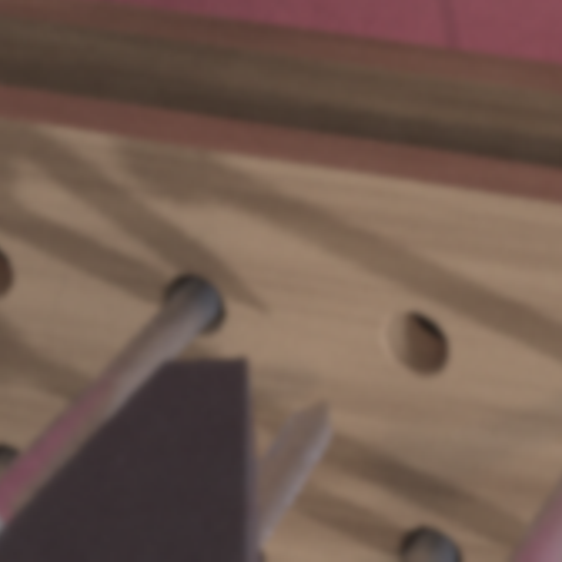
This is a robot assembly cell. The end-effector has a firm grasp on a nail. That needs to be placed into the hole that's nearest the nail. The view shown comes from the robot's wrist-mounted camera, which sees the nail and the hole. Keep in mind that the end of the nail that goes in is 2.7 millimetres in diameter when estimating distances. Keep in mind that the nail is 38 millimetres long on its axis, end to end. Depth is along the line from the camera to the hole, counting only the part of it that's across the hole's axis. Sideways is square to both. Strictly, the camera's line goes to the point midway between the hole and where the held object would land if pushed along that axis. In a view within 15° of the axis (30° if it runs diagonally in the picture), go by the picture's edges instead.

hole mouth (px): [415, 343]
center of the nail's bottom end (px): [326, 403]
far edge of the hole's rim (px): [398, 365]
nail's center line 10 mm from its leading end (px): [281, 471]
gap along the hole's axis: 5.0 mm
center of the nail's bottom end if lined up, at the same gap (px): [379, 388]
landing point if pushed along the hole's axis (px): [363, 358]

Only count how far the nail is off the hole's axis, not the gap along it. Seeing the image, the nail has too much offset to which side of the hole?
The left

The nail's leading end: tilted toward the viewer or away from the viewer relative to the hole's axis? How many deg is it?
17° away

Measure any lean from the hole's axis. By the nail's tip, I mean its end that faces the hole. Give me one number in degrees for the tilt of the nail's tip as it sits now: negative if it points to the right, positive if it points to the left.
+3°

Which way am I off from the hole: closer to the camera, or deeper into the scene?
Deeper into the scene.
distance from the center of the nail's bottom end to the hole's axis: 4.0 mm
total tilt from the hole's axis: 17°
